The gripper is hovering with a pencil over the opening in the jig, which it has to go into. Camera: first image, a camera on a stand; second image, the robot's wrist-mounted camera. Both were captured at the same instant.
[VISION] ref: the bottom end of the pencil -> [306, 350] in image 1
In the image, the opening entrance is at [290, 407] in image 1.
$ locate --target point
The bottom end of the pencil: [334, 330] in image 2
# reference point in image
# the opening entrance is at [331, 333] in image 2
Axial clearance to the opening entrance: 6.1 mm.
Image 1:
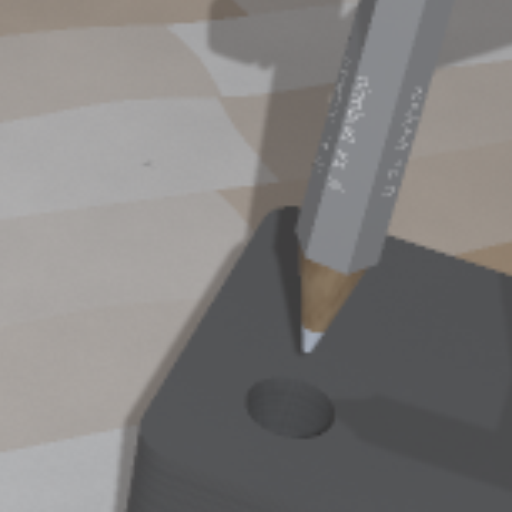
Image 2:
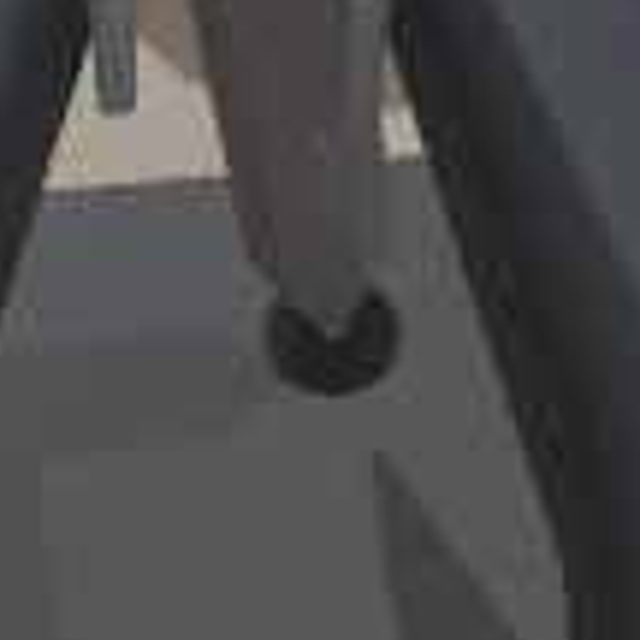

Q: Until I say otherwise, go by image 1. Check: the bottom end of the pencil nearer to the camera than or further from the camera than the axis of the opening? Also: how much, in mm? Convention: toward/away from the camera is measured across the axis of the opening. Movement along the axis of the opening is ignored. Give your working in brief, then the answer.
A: Image 1: lower end at [306, 350], opening at [290, 407]
Image 2: lower end at [334, 330], opening at [331, 333]
Let g be the gap along the axis, d the offset away from image 1's camera, and s the offset to the right in image 1
s ≈ 0.7 mm
In image 1 it looks 6.5 mm out along the axis: 0.8 g + 0.6 d = 6.5
In image 2 it looks 0.2 mm out along the axis: 0.45 g - 0.85 d - 0.29 s = 0.2
Solving: g = 6.1 mm, d = 2.7 mm
So: further, 2.7 mm

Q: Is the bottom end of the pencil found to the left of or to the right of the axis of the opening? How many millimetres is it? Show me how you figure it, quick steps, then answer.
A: Lower end at [306, 350], opening at [290, 407]
Gap along the axis ≈ 6.1 mm
Pushed straight in, it lands at [298, 394]
Its miss has a component of 6.3 px to the right
Scale that way ≈ 8.59 px/mm
Offset = 6.3 / 8.59 = 0.7 mm
So: right, 0.7 mm
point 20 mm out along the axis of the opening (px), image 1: [316, 260]
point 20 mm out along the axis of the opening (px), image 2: [334, 207]
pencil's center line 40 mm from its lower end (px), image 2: [288, 56]
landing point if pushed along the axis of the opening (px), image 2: [333, 366]

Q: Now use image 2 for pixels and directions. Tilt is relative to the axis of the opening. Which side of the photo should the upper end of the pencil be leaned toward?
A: The right.

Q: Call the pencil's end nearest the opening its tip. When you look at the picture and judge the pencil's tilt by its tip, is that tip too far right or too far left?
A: The tip is too far right.
